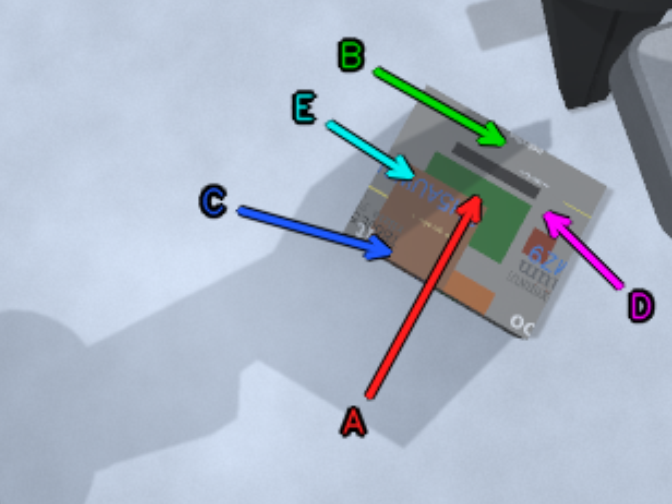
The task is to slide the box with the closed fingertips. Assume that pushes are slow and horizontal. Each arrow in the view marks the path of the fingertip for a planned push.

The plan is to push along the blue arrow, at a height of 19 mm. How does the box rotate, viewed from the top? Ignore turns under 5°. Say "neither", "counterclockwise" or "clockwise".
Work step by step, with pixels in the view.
The push goes from (241, 210) to (387, 251).
In the view, it goes mostly right.
The center of mass is at (471, 212).
The push's line passes below the center of mass.
Pushing right, below the center of mass, turns it counterclockwise.
Answer: counterclockwise
